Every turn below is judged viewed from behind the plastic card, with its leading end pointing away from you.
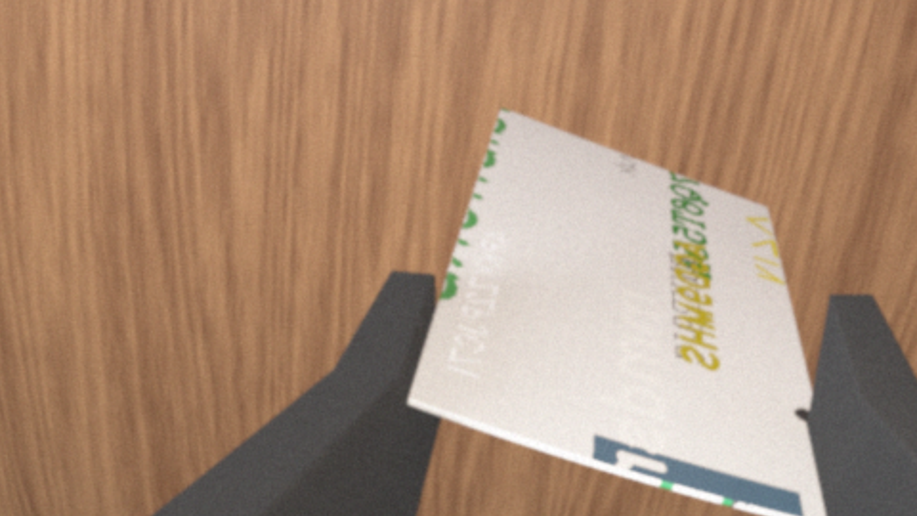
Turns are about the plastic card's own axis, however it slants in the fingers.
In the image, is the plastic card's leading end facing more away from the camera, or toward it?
Away
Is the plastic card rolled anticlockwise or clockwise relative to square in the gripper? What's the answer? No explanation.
Clockwise
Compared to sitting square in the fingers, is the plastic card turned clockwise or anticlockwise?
Clockwise
